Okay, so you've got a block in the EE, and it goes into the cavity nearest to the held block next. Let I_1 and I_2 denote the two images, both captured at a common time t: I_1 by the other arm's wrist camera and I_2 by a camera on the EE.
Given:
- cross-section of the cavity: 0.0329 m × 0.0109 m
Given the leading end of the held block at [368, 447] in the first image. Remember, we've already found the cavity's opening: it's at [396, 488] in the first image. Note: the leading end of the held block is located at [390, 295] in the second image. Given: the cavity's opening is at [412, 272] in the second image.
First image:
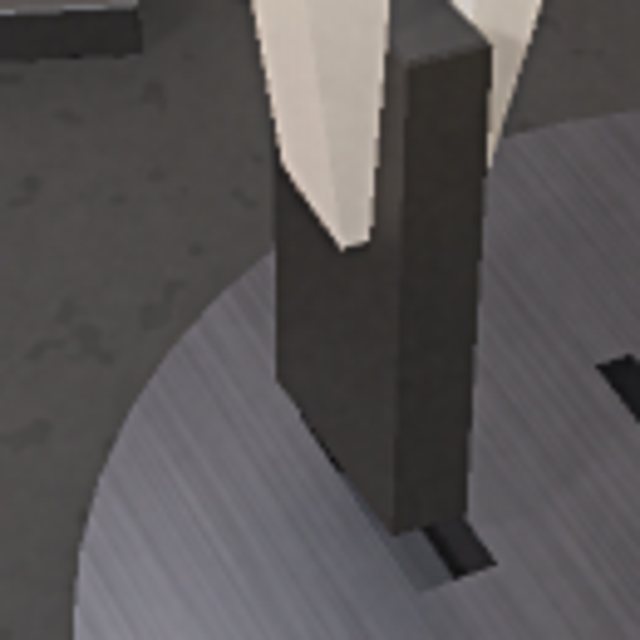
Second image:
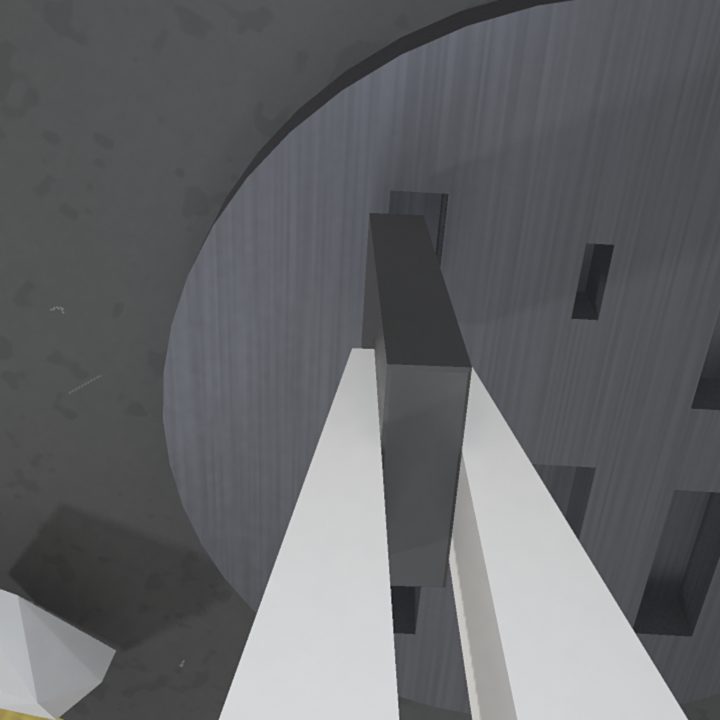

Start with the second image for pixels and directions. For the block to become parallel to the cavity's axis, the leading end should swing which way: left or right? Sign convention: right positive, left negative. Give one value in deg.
3.0
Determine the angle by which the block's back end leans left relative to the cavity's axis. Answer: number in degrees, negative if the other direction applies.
-3.0
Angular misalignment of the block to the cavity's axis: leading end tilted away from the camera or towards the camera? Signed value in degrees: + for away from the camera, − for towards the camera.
4.8
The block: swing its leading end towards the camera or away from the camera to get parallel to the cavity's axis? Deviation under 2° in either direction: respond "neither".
towards
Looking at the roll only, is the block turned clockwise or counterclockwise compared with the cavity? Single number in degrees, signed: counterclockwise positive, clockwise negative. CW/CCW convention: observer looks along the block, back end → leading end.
0.0
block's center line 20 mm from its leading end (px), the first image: [371, 315]
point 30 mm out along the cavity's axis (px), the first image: [403, 310]
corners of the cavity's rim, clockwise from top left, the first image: [299, 415], [376, 389], [497, 564], [417, 594]
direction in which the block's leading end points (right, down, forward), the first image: [-0.02, 0.71, 0.71]
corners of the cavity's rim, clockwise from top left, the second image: [390, 190], [448, 193], [431, 346], [378, 343]
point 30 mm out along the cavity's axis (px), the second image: [417, 346]
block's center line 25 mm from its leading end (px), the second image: [398, 351]
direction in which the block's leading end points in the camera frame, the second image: [-0.02, -0.42, 0.91]
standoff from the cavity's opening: 9.8 mm
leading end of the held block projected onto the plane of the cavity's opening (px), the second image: [389, 273]
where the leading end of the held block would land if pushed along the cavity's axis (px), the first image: [367, 502]
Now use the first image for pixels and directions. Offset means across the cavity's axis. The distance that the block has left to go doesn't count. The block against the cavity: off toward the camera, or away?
toward the camera
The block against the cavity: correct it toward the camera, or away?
away
